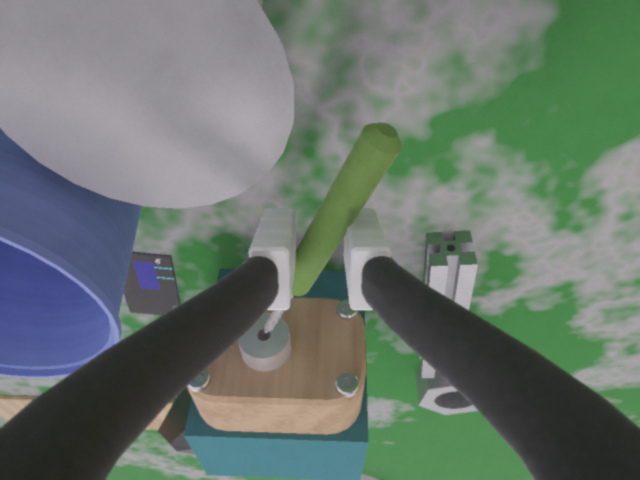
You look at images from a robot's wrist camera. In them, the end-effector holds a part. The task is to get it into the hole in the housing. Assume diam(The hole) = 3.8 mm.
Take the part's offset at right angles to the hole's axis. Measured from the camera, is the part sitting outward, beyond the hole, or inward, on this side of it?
Inward

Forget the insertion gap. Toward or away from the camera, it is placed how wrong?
Too much toward the camera

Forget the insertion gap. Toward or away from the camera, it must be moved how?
Away from the camera

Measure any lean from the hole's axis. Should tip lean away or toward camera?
toward

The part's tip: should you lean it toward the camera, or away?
toward

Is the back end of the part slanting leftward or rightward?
It slants rightward.

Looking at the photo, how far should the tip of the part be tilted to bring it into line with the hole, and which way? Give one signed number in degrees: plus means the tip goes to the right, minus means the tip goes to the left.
20°

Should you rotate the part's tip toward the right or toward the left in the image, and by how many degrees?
Toward the right, 20°
